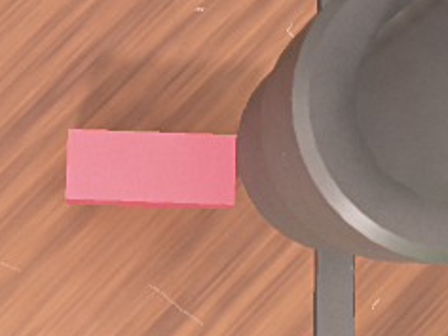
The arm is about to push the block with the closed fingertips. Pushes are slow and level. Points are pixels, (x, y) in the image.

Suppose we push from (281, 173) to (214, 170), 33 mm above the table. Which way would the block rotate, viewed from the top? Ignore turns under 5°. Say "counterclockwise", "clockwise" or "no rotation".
no rotation
